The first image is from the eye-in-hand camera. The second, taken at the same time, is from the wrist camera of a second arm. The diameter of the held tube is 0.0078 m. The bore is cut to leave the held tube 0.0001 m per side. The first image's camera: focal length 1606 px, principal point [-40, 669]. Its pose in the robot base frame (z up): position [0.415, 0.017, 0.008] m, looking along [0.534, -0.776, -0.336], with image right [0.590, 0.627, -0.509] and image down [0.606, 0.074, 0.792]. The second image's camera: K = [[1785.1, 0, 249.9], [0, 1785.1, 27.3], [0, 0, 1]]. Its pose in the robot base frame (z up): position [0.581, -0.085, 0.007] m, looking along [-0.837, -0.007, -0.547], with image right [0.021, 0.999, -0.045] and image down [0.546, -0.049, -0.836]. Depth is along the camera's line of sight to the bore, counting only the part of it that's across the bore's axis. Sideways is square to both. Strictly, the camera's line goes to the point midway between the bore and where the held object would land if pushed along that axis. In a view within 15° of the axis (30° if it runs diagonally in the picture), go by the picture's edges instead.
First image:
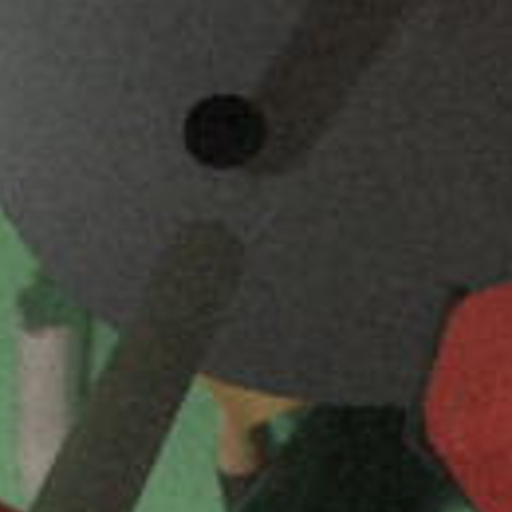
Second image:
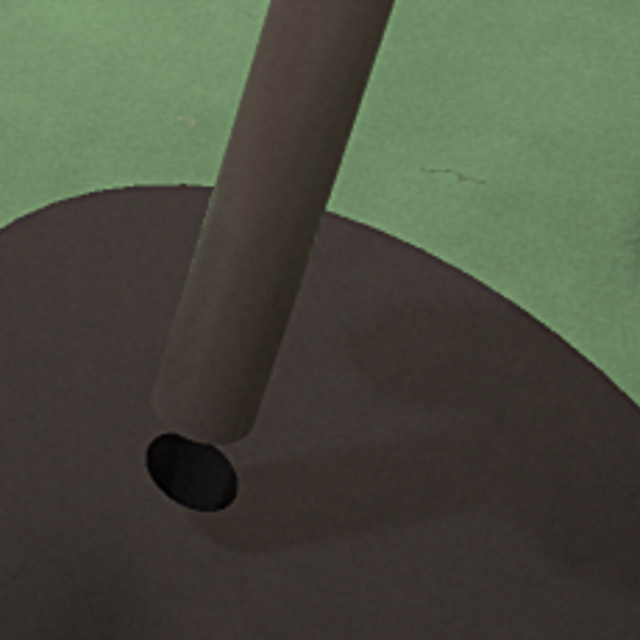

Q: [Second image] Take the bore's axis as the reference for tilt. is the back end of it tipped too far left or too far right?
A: left

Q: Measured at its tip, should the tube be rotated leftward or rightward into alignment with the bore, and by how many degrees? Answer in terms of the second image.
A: Leftward, 10.7°

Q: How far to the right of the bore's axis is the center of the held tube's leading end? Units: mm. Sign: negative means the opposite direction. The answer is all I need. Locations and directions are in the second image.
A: -1.7

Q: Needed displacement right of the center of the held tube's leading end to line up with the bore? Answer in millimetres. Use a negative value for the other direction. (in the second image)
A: 1.7
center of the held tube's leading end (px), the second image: [203, 408]
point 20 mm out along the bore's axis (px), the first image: [208, 245]

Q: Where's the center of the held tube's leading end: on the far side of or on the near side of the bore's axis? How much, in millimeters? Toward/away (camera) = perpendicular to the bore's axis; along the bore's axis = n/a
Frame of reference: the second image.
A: near side, 6.4 mm

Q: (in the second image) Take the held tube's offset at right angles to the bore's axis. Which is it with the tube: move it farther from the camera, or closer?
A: Move it farther from the camera, 6.4 mm.
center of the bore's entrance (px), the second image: [192, 471]
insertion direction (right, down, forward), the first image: [0.18, -0.73, 0.66]
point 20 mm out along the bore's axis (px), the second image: [301, 291]
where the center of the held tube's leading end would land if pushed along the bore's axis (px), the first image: [215, 193]
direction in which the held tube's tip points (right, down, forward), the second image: [-0.26, 0.87, 0.42]
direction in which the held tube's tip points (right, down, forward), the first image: [0.36, -0.70, 0.61]
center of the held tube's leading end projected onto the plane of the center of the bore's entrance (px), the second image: [144, 507]
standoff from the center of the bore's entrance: 11.1 mm
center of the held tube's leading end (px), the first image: [206, 254]

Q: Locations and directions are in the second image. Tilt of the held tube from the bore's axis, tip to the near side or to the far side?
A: near side

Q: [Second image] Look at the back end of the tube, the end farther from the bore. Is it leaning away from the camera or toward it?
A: Away
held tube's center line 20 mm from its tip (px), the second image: [275, 179]
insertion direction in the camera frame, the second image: [-0.42, 0.78, 0.47]
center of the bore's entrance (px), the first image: [224, 132]

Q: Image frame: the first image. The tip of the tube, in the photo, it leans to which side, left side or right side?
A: right

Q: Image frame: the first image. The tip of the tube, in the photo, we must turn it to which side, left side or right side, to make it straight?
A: left
